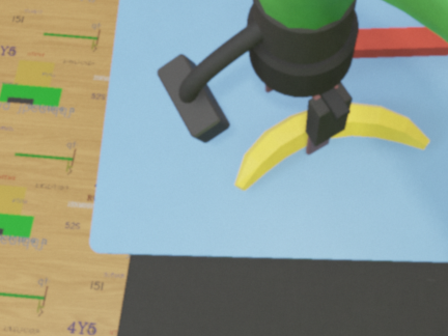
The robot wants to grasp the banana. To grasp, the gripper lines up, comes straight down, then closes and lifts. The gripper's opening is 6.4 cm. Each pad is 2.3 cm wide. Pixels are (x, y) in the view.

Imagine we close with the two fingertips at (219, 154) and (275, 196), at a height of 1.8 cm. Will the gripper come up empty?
Yes.
